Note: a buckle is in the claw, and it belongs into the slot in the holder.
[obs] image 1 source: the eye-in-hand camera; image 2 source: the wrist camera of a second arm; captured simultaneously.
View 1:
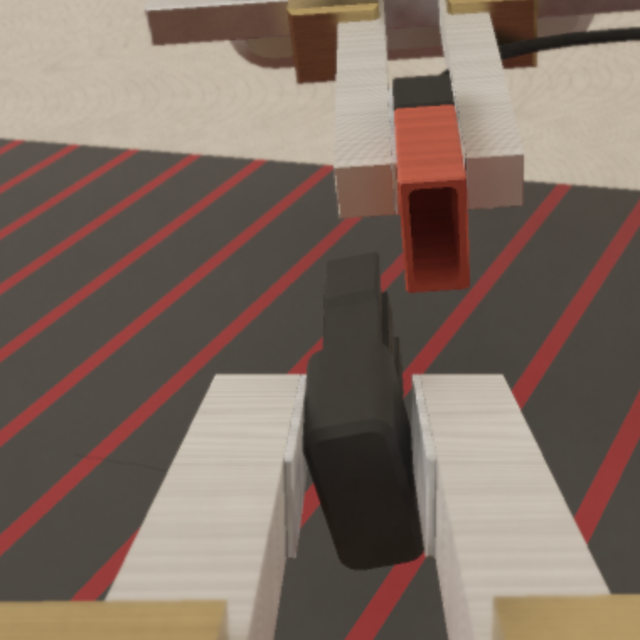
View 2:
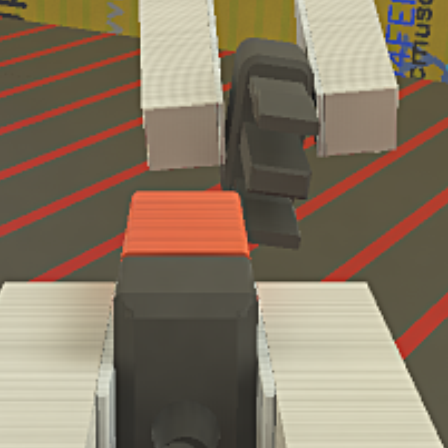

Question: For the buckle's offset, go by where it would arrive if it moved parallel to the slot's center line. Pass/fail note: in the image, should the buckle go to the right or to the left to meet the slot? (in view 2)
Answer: To the left

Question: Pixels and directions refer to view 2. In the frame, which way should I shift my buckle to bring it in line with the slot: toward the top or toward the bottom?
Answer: bottom

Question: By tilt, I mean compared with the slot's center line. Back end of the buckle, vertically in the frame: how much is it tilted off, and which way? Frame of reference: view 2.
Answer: 3°, up

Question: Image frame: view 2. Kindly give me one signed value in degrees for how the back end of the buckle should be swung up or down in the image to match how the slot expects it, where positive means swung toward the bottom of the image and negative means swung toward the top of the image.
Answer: +3°
